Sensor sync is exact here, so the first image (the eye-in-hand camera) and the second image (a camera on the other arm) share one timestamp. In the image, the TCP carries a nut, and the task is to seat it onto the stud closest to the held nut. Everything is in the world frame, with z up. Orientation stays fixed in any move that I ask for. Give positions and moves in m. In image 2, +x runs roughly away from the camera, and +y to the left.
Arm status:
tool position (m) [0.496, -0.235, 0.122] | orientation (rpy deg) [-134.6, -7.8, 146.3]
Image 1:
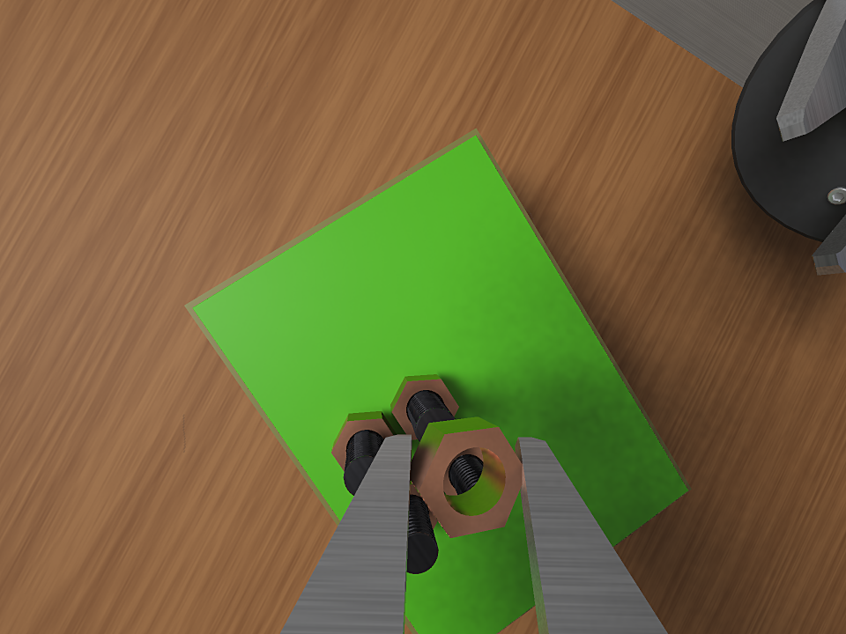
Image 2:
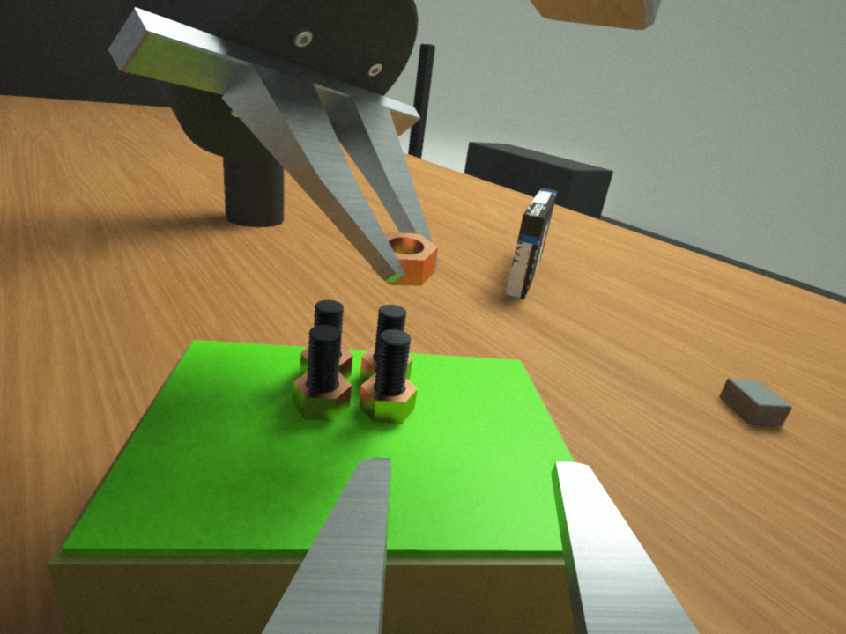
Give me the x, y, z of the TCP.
[0.496, -0.235, 0.122]
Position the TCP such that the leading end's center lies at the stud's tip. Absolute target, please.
[0.496, -0.235, 0.100]
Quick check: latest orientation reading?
[-134.6, -7.8, 146.3]
